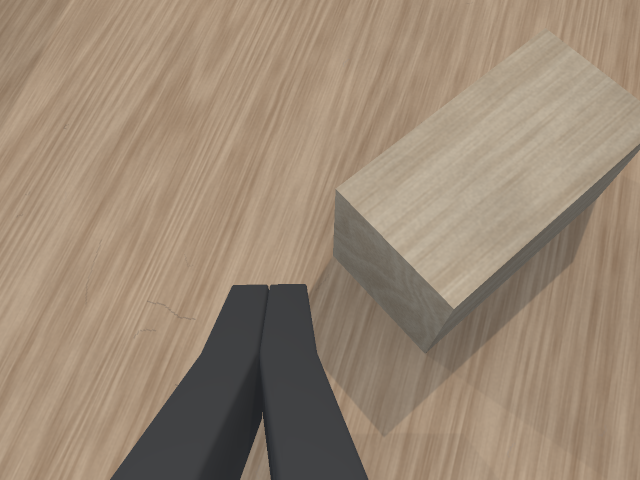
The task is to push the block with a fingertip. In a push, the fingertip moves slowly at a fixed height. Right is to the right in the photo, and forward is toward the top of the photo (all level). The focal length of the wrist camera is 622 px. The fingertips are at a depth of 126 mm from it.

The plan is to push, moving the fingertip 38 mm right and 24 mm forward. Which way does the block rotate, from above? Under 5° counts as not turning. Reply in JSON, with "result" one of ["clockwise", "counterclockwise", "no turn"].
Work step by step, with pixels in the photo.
The push goes from (270, 315) to (446, 208).
In the photo, it goes mostly right.
The center of mass is at (483, 194). Projected to the push's height, it's at (487, 187).
The push's line passes through the center of mass.
Pushing right, through the center of mass, slides it with almost no turn.
Answer: {"result": "no turn"}

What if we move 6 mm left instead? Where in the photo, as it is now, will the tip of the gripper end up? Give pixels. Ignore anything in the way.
(241, 315)

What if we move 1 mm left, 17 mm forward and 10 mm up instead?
(263, 218)

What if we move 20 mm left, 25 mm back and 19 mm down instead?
(182, 455)
